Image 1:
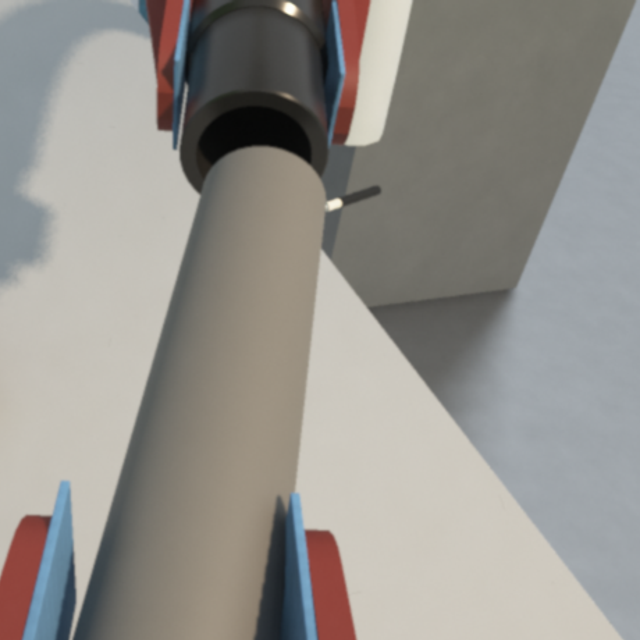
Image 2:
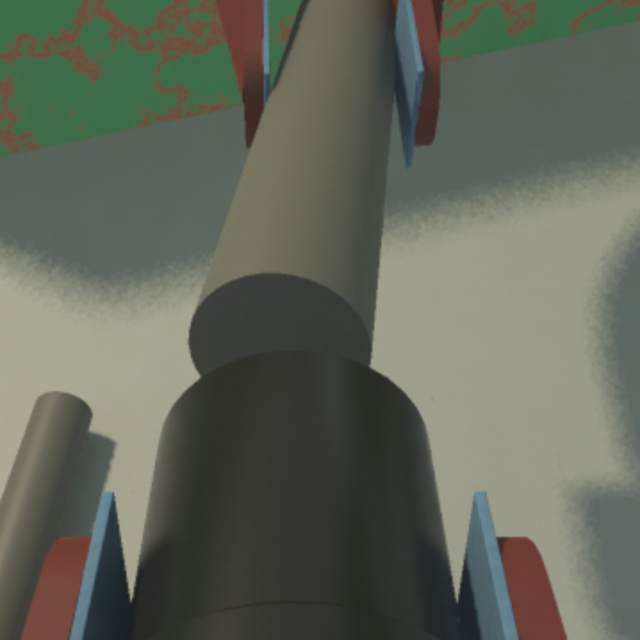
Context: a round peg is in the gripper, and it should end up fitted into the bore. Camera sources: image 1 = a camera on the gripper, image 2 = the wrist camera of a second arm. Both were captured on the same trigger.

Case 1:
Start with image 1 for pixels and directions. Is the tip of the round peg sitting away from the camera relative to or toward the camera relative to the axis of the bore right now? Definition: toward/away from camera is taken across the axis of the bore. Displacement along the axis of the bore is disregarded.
Toward
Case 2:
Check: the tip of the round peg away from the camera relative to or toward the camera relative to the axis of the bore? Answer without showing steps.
Toward
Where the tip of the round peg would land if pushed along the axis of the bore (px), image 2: (277, 439)
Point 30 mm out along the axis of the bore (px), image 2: (294, 302)
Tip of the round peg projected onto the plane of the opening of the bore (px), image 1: (264, 147)
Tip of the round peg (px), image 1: (263, 200)
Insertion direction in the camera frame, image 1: [0.06, -0.76, 0.64]
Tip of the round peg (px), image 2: (279, 350)
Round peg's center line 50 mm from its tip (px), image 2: (319, 162)
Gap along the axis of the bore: 16.0 mm
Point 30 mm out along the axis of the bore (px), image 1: (250, 263)
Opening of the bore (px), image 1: (253, 157)
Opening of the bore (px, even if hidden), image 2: (294, 456)
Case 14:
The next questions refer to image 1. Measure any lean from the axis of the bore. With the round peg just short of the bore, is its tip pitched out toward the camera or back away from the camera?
Back away from the camera
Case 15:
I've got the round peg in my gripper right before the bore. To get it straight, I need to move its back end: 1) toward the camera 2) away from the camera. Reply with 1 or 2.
2
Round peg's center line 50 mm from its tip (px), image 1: (219, 425)
